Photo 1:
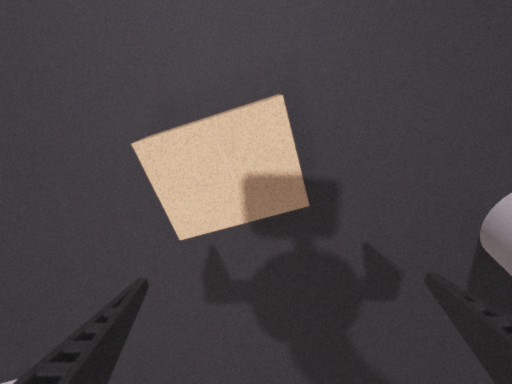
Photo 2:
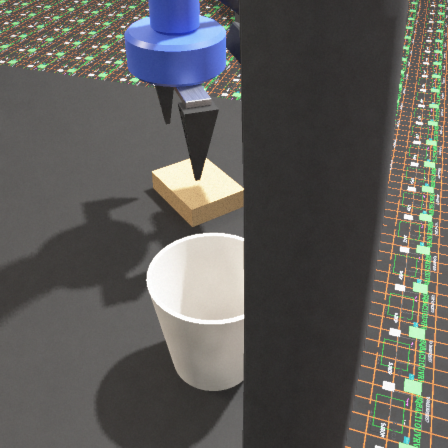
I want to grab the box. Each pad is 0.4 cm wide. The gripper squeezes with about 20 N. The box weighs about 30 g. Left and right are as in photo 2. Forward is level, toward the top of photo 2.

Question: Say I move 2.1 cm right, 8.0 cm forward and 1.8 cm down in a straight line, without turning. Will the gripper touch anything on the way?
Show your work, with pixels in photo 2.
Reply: Path of the gripper's tip: [181, 149] to [206, 126]
Height above the table: 8.0 cm to 6.2 cm
Nothing is in the way.
Answer: No
